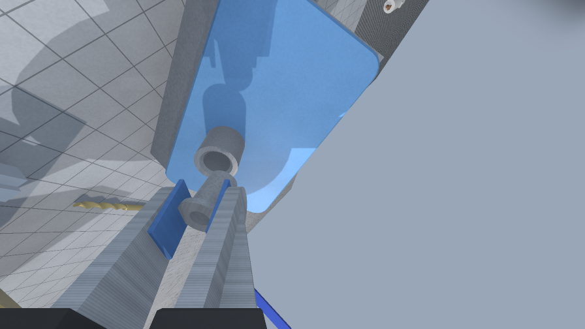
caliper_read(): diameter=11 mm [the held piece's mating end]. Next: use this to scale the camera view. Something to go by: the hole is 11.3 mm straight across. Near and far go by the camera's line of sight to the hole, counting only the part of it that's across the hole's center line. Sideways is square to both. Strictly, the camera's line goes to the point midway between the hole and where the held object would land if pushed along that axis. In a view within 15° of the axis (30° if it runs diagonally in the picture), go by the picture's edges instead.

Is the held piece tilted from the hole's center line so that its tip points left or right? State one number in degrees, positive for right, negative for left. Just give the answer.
9

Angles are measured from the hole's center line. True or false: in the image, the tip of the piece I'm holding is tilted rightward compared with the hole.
True

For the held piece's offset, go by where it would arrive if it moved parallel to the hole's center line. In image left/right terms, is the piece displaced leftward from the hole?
No

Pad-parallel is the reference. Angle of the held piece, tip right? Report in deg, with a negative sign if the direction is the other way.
10
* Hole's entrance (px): [216, 164]
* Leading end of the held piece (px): [223, 181]
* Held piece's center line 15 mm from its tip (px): [203, 212]
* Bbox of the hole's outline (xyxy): [202, 153, 229, 174]
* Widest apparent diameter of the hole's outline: 28 px
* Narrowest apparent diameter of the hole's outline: 20 px
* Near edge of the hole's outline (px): [219, 154]
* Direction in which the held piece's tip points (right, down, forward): [0.17, -0.60, 0.78]
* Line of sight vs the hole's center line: 42°
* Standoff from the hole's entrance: 10.4 mm
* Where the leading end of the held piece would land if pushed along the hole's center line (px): [229, 164]
